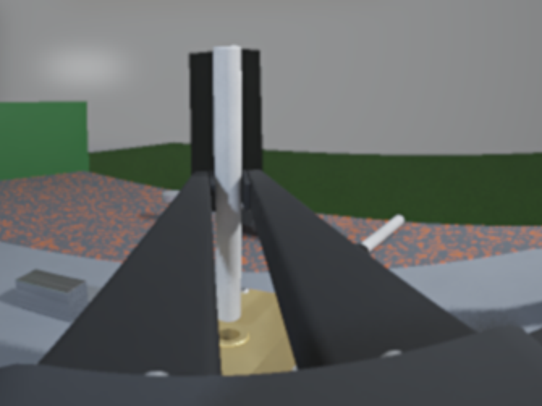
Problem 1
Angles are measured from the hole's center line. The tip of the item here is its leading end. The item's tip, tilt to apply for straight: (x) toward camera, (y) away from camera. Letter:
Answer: x
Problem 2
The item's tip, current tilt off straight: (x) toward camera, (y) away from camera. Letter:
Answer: y
